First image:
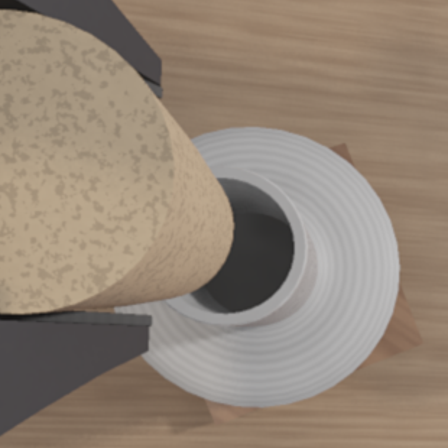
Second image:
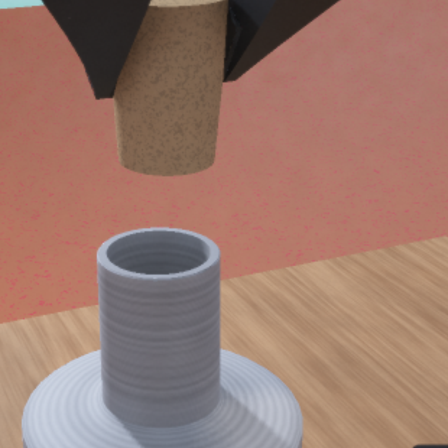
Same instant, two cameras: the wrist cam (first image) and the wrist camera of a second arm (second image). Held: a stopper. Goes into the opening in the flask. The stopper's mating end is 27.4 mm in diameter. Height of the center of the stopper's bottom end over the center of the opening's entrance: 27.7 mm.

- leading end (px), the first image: (154, 224)
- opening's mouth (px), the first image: (224, 245)
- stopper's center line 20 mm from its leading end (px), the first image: (104, 202)
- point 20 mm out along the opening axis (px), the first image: (201, 231)
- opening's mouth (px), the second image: (158, 251)
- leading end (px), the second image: (166, 158)
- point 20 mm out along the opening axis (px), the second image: (157, 180)
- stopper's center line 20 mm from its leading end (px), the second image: (166, 82)
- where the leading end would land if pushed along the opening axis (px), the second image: (167, 259)
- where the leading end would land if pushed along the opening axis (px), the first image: (195, 245)

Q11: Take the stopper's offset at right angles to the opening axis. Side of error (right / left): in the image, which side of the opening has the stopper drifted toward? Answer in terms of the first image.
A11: Left

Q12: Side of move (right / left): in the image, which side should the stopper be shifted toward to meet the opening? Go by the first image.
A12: Right

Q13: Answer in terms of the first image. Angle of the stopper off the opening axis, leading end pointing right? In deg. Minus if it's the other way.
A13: 1

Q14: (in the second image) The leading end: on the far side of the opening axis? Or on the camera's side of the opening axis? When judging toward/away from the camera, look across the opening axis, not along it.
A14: camera's side

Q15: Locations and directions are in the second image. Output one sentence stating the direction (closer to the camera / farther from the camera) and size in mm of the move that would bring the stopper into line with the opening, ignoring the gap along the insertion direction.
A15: Move it 5.0 mm farther from the camera.
